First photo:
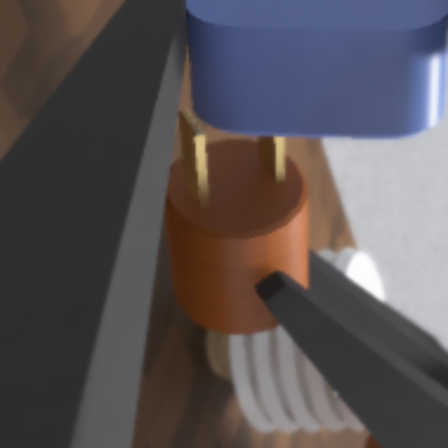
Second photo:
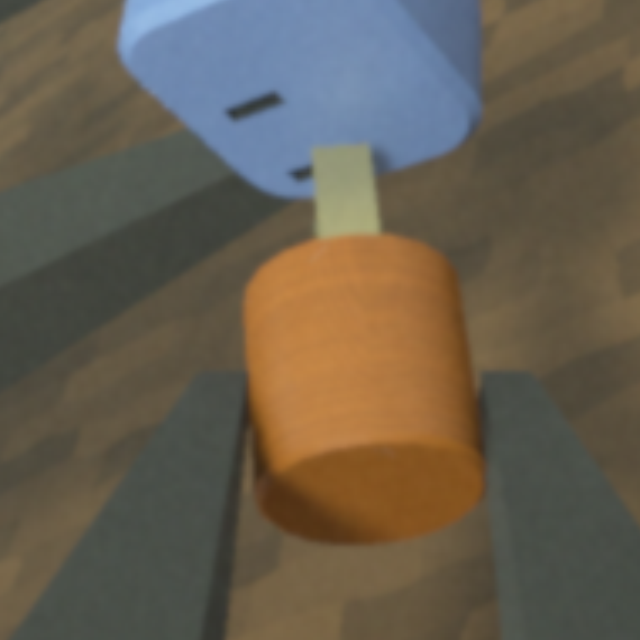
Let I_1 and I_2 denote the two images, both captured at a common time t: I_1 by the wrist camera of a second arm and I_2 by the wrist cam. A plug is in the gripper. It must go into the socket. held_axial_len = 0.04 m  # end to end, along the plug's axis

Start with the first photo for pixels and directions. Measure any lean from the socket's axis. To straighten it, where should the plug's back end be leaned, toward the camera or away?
It should be leaned toward the camera.

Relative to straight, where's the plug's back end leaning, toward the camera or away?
It's leaning away from the camera.

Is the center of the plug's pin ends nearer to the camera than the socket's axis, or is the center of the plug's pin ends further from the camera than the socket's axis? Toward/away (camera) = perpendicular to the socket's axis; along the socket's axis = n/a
Further

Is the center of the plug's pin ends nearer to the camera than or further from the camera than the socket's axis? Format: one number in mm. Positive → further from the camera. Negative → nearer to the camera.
+4

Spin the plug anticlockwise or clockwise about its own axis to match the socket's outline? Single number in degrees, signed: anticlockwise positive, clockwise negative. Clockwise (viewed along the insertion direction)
+32

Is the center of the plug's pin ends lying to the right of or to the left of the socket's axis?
Left

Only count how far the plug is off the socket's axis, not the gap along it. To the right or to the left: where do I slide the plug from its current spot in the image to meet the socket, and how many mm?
To the right, 7 mm
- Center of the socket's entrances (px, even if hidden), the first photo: [279, 105]
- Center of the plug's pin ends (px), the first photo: [230, 108]
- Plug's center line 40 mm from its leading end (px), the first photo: [241, 286]
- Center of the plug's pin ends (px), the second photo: [340, 184]
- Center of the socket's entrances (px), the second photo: [287, 138]
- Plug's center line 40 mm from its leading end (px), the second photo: [373, 497]
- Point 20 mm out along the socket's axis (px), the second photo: [272, 289]
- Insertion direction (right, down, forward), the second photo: [0.05, -0.79, 0.61]
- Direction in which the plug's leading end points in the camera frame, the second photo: [-0.08, -0.75, 0.65]
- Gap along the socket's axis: 3 mm
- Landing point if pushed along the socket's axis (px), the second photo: [342, 167]
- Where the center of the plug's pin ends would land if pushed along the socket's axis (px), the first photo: [230, 94]
